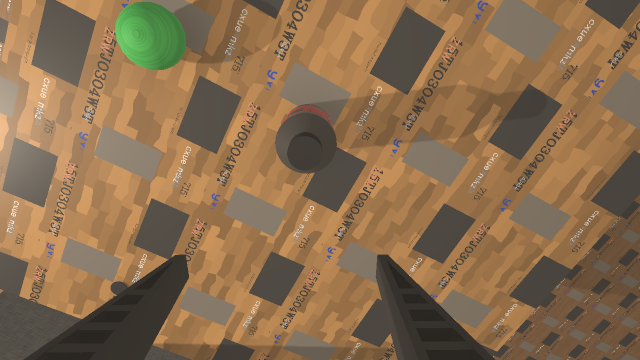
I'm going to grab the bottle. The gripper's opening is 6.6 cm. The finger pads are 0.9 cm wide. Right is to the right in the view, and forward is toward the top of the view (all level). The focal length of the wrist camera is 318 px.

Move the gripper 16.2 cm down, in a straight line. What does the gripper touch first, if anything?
Nothing

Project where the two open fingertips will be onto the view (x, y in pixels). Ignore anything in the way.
[261, 153] and [341, 153]

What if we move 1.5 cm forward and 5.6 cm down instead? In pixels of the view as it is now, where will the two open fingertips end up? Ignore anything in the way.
[226, 175] and [357, 175]

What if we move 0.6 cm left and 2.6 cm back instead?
[181, 324] and [357, 323]

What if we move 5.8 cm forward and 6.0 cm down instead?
[219, 84] and [360, 85]

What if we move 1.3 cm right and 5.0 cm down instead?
[251, 208] and [384, 208]

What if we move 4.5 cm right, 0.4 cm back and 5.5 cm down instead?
[316, 211] and [443, 211]

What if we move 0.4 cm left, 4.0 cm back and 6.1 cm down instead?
[231, 265] and [347, 264]

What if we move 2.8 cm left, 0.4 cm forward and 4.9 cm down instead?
[166, 201] and [302, 201]

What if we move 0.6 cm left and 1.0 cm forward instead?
[166, 241] and [361, 241]
